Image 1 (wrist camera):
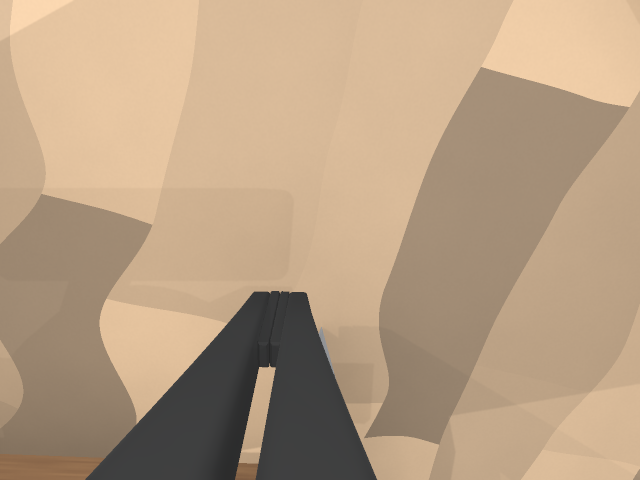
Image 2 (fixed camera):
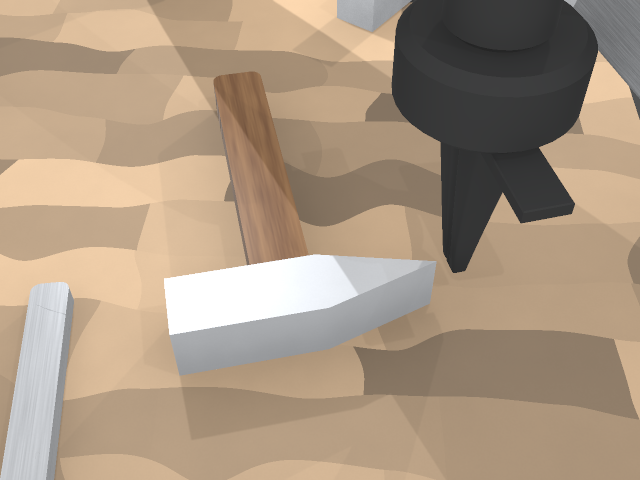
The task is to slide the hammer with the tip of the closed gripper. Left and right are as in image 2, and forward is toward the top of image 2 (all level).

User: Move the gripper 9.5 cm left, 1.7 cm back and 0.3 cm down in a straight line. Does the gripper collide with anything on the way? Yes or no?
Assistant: Yes
